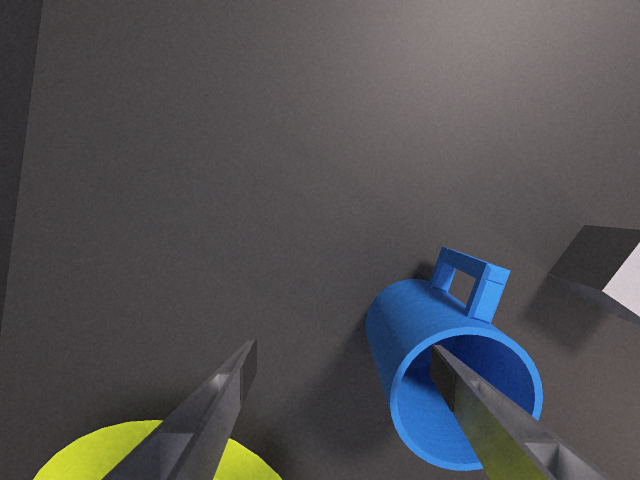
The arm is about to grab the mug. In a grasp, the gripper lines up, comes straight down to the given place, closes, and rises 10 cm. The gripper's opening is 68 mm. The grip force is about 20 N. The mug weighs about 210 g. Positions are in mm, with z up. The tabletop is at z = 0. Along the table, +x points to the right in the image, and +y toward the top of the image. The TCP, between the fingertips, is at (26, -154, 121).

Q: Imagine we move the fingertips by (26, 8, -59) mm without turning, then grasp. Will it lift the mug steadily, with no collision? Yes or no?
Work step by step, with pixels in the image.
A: Open fingertips: (324, 296) and (447, 298)
Their height above the table: 62 mm
Way in: a finger hits the mug at (475, 335).
Answer: No

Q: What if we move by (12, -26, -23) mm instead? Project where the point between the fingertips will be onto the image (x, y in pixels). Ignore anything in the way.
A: (367, 389)

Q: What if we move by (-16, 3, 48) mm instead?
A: (292, 426)
